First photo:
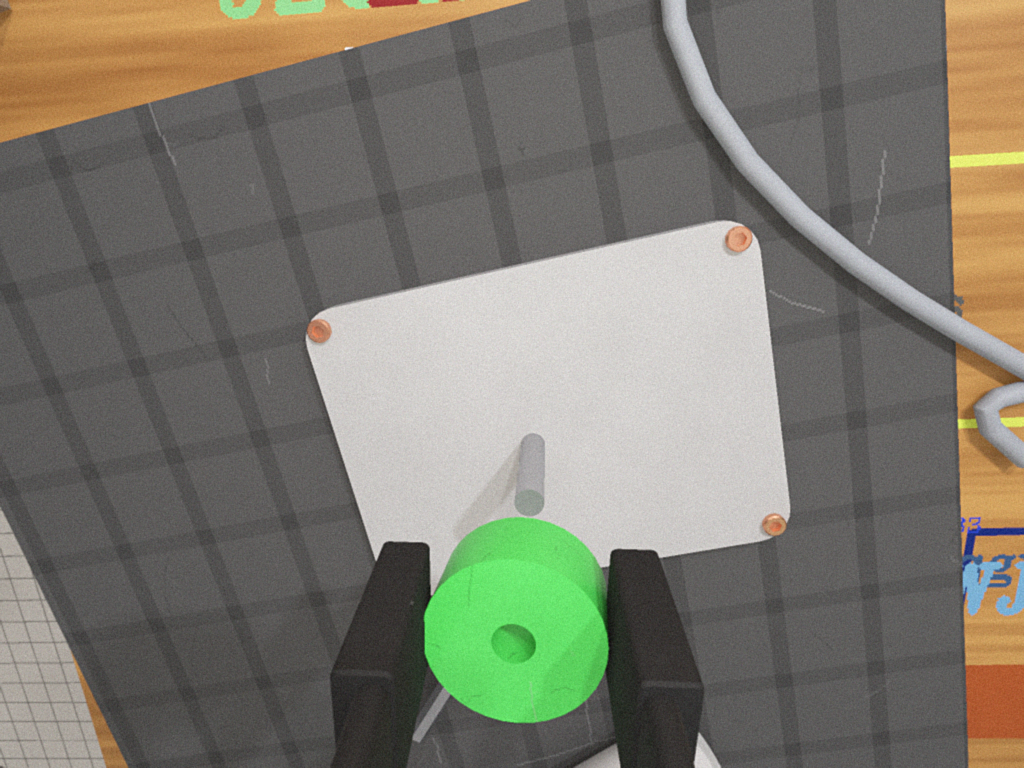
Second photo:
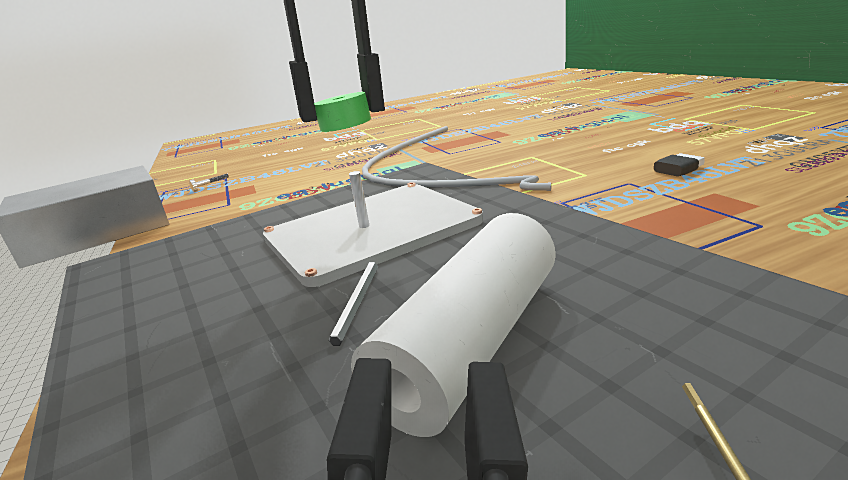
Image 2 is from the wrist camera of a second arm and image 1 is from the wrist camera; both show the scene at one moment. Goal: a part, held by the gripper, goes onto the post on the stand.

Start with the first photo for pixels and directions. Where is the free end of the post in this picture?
(529, 503)

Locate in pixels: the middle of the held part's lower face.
(524, 591)

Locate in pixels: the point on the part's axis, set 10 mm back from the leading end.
(517, 622)

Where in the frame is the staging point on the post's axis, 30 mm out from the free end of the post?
(525, 573)

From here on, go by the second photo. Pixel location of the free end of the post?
(354, 173)

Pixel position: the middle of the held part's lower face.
(345, 124)

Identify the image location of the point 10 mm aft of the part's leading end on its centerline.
(341, 108)

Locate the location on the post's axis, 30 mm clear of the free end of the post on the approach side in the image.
(345, 127)

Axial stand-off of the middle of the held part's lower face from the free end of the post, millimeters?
32.1 mm

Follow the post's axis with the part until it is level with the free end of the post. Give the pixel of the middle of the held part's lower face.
(355, 174)

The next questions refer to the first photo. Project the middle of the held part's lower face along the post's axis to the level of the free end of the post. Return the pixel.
(528, 513)

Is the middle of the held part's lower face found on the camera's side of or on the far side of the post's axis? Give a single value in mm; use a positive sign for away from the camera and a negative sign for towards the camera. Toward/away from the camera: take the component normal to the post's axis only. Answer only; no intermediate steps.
+2.9

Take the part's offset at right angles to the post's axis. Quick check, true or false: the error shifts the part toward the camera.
False

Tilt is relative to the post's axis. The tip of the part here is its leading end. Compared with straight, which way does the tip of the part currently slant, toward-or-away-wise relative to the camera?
Away from the camera

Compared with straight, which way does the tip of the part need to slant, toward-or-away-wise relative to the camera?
Toward the camera

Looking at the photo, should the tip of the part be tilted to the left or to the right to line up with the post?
To the left.

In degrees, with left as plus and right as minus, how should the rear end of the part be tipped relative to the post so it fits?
-4°
